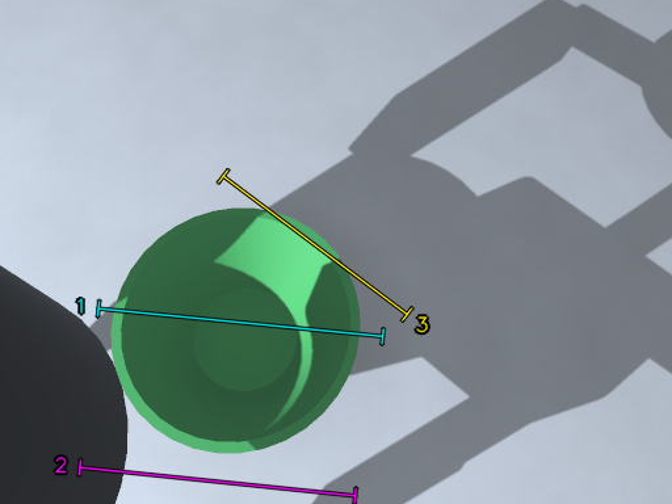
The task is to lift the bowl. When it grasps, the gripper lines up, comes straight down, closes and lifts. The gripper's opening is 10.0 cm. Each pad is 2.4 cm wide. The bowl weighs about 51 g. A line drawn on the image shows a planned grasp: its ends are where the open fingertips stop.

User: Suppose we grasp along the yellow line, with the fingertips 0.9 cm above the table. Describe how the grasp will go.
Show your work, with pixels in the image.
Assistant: Open fingertips: [223, 176] and [407, 314]
Way in: clear.
The fingers overlap it by 2.5 cm from their tips.
They only catch its edge, so the first finger pushes it aside.
Answer: A finger catches its edge, and pushes it aside.
